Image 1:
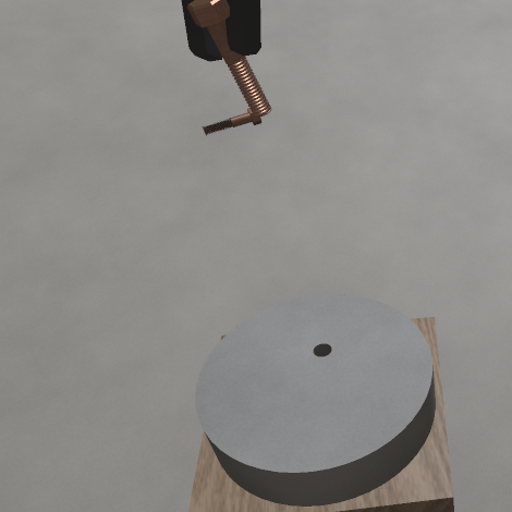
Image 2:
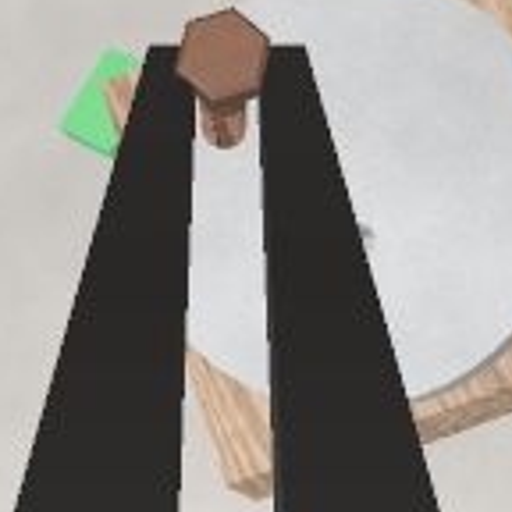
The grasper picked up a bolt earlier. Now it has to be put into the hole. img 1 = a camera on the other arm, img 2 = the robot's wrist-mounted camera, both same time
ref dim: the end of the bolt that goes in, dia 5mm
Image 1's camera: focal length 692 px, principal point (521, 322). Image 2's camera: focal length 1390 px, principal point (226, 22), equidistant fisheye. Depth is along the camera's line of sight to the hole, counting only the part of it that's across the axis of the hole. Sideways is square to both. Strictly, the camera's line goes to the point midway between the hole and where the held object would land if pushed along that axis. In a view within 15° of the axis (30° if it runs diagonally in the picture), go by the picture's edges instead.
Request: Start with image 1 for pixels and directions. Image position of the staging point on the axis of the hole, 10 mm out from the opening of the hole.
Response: (317, 330)

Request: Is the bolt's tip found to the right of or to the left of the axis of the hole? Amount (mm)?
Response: 0 mm

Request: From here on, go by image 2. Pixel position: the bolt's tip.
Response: (223, 127)

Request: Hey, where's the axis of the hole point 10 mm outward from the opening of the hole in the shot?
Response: (347, 233)

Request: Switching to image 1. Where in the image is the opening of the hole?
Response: (322, 350)

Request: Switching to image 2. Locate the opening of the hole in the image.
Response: (357, 241)

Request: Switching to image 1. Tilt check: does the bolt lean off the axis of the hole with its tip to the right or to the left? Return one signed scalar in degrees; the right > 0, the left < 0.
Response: 12.9

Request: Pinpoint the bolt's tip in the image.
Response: (262, 112)

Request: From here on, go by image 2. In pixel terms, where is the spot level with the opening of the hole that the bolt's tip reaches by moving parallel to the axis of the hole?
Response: (355, 241)

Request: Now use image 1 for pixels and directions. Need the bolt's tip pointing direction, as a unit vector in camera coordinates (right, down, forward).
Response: [0.21, 0.70, 0.69]

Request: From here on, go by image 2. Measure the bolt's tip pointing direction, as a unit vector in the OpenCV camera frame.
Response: [0.00, 0.31, 0.95]

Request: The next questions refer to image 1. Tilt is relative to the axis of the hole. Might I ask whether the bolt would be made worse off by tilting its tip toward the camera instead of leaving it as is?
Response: Yes

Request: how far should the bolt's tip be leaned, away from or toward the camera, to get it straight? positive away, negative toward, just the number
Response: +6.4°

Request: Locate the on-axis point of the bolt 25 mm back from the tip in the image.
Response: (211, 13)

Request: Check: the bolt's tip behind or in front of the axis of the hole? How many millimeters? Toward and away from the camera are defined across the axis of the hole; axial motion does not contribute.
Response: 0 mm

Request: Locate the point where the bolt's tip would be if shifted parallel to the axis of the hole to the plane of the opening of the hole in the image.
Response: (323, 350)

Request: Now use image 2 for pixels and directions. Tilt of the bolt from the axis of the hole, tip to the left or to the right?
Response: left

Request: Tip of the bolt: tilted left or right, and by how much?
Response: Left by 14.3°
